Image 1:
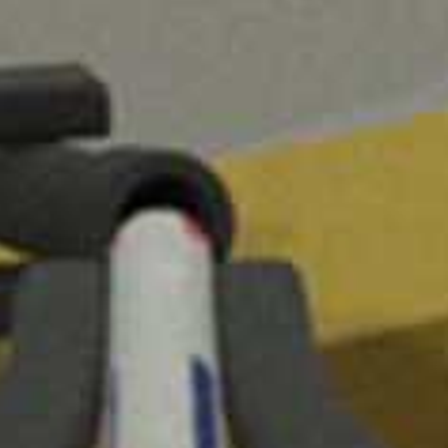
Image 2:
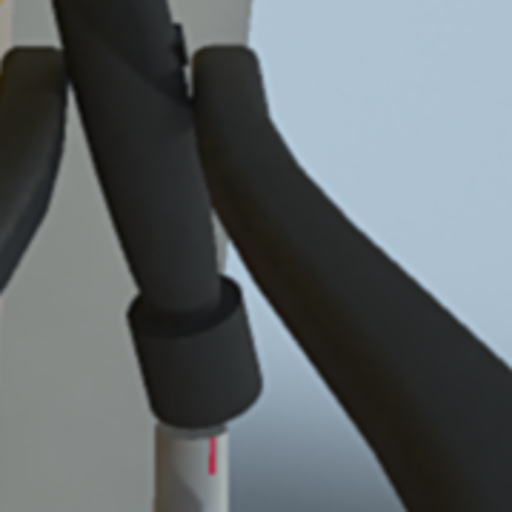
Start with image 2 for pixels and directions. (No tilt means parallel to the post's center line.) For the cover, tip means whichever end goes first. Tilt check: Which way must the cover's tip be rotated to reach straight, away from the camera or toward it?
The tip must be rotated 18° toward the camera.
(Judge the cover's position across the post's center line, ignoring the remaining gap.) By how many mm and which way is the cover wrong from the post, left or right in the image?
2 mm right
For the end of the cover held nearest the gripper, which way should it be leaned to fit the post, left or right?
right
